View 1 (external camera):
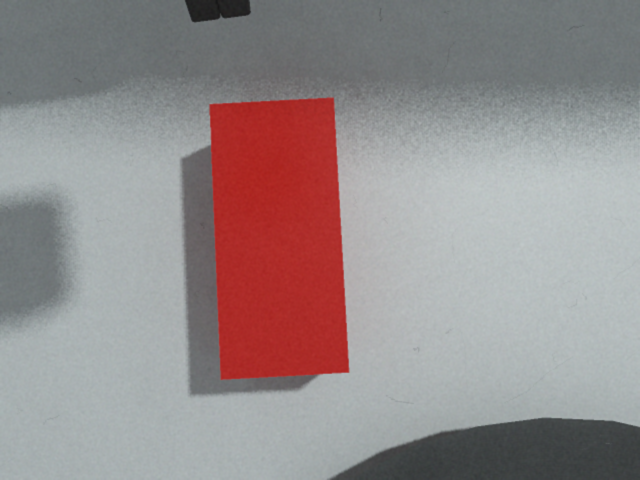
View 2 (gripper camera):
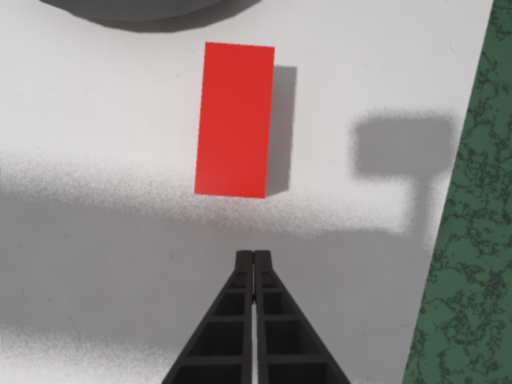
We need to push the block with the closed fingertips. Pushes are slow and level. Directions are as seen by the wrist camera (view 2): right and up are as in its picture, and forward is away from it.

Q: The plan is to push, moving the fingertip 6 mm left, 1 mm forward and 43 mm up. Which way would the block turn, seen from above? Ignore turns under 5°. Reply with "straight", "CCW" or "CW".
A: straight
